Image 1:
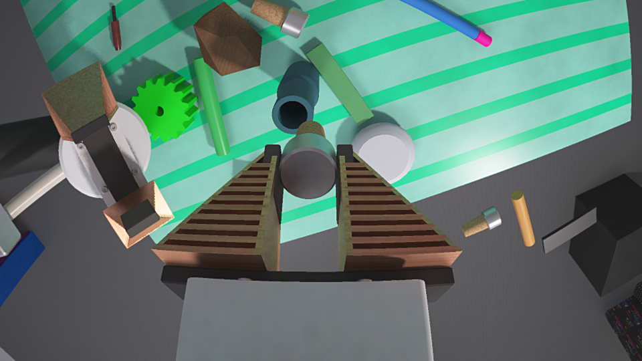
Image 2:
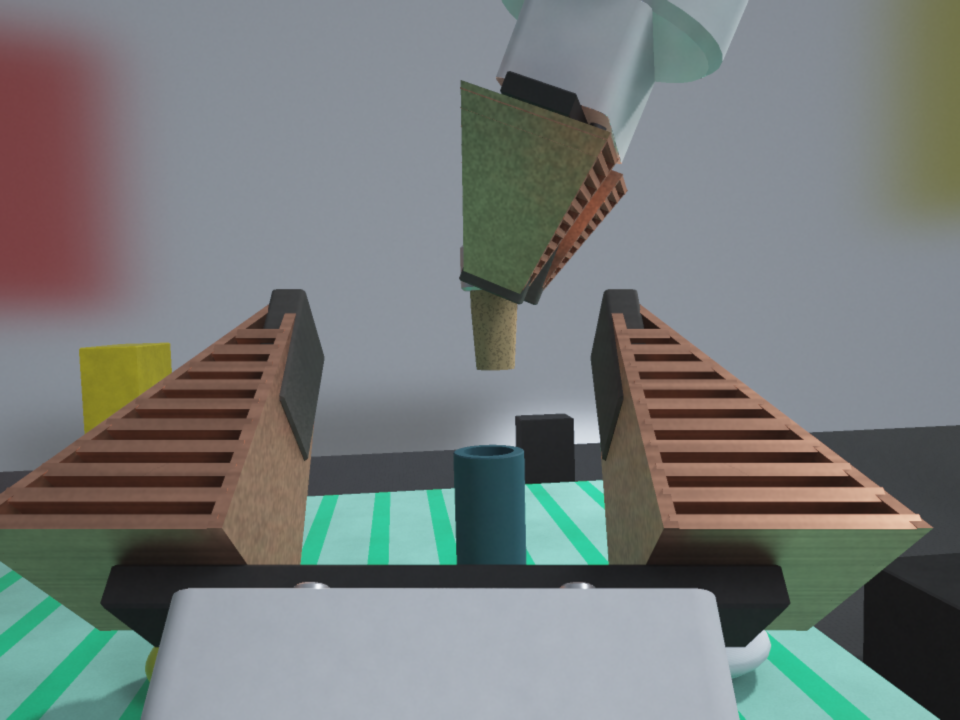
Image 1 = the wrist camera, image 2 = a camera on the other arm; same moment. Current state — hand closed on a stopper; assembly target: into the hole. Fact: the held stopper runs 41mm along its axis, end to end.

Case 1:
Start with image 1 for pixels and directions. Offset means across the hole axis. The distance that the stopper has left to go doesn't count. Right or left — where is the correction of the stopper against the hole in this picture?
Left
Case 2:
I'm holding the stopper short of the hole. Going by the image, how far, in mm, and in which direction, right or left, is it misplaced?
10.5 mm, right
